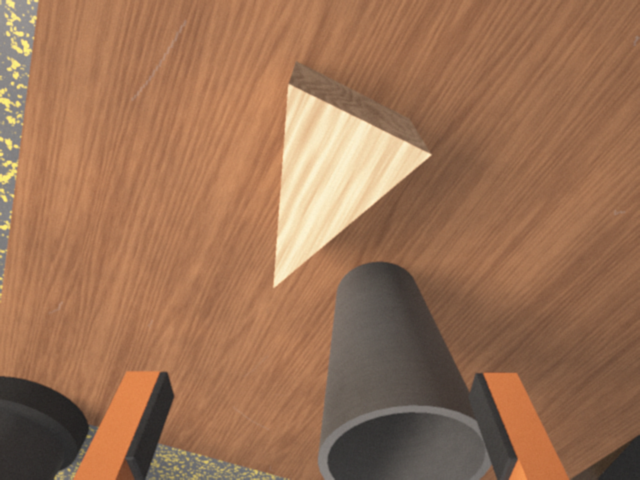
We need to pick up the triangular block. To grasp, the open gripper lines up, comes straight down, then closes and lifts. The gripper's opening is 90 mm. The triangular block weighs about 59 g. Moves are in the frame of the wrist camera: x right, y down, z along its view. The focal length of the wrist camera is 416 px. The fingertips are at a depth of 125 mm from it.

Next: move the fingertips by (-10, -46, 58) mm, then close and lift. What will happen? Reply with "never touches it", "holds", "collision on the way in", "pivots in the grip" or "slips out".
holds

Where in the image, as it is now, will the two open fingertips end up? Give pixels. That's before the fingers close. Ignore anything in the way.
(195, 234) and (400, 235)

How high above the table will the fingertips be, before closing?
30 mm

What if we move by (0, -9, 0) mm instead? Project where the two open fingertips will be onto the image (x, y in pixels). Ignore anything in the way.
(171, 355) and (471, 356)

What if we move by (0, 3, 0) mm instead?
(171, 393) and (471, 394)

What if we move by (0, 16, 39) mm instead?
(206, 389) and (435, 390)

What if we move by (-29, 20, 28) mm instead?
(120, 411) and (364, 412)

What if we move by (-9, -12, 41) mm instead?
(186, 318) and (412, 319)
